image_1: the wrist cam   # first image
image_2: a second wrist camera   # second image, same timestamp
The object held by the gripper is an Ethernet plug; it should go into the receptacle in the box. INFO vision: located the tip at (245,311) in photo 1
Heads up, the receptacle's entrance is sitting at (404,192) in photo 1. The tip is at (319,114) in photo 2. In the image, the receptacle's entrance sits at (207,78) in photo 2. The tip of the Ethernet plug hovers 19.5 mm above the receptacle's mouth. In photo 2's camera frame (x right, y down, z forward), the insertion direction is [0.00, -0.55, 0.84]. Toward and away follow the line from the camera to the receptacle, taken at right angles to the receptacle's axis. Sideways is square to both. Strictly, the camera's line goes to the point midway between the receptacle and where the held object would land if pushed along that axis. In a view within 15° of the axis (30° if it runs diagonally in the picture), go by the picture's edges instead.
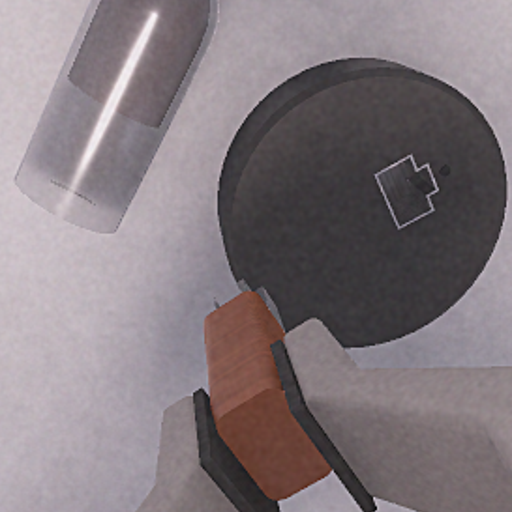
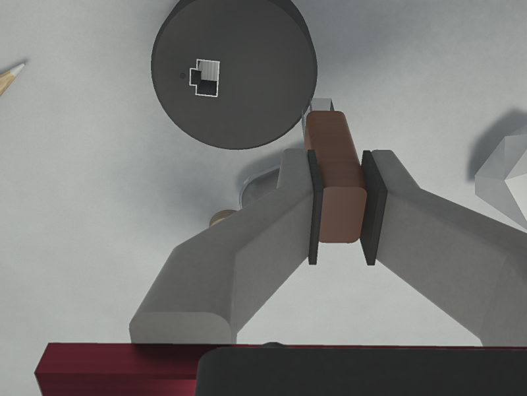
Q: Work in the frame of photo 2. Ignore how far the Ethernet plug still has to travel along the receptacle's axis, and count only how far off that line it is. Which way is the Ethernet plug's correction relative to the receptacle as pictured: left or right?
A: Left
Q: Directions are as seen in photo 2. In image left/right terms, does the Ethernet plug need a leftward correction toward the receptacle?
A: Yes
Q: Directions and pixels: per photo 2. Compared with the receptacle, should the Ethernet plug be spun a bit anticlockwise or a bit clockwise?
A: clockwise
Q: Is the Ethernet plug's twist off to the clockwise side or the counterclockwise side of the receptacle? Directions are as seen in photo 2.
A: counterclockwise
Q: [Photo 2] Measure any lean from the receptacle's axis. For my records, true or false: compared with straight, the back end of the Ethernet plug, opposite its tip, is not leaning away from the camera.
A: False
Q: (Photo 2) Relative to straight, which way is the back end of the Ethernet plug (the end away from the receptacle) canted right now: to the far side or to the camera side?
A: Far side
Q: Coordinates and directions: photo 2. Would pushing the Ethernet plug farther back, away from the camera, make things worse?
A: Yes
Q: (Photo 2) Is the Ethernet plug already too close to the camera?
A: No
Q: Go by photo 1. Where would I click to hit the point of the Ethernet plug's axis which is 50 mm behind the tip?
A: (272,433)
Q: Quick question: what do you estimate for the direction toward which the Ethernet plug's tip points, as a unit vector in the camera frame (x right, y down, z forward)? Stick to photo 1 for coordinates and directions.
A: [0.03, -0.48, 0.88]
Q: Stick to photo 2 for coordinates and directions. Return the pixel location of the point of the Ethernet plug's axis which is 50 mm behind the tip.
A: (338,207)
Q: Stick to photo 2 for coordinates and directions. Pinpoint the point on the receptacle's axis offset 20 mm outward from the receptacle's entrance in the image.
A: (201,100)
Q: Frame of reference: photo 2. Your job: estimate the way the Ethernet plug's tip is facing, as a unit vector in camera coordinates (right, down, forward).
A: [0.01, -0.58, 0.82]
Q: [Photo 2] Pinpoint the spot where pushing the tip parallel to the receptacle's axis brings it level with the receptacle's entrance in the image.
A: (313,92)
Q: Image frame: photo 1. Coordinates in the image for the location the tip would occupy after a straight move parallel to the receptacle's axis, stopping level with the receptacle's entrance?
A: (236,278)
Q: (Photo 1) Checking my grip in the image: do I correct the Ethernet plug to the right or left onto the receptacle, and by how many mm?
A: Right, 37 mm
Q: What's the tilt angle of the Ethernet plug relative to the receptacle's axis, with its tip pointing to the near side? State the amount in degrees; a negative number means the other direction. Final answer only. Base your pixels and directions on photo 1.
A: -2
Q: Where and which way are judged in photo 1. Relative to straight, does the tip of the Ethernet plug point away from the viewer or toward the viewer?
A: away
